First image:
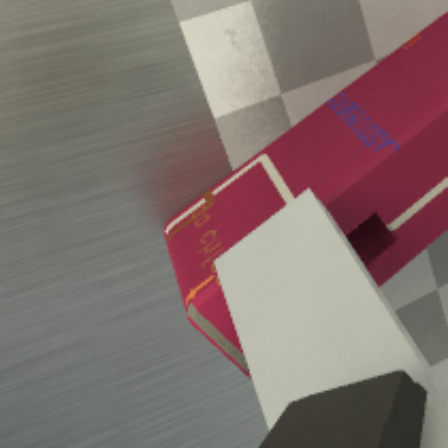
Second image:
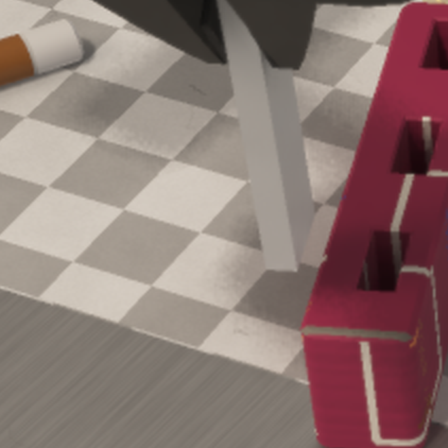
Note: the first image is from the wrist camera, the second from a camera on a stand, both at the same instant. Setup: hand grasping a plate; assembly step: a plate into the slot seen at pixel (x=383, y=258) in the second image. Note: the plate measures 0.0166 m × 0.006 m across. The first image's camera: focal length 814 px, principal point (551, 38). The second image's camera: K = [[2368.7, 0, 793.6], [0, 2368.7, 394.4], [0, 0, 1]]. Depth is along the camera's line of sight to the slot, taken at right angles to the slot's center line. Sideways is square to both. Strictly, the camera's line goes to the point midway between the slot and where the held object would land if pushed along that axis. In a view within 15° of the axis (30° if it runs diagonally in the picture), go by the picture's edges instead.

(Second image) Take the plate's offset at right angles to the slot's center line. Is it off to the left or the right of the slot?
left
